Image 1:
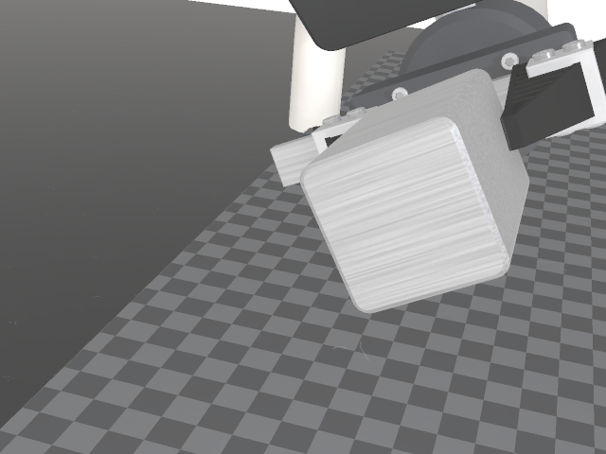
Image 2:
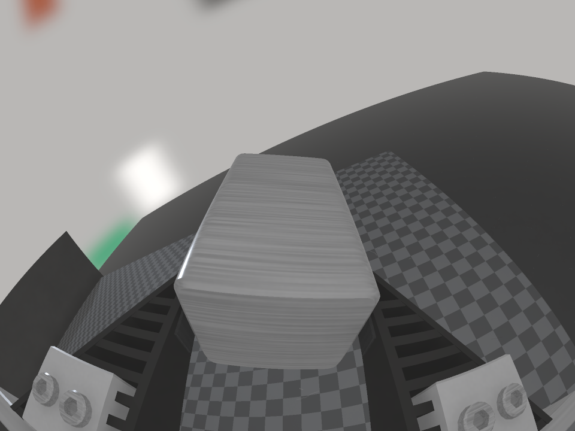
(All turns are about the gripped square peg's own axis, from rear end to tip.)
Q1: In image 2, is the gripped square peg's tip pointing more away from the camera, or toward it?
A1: Away
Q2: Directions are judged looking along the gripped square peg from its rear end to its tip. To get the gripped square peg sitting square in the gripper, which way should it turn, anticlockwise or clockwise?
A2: Anticlockwise
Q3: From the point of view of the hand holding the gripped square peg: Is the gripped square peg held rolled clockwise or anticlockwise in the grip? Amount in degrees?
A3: Clockwise, 4 degrees
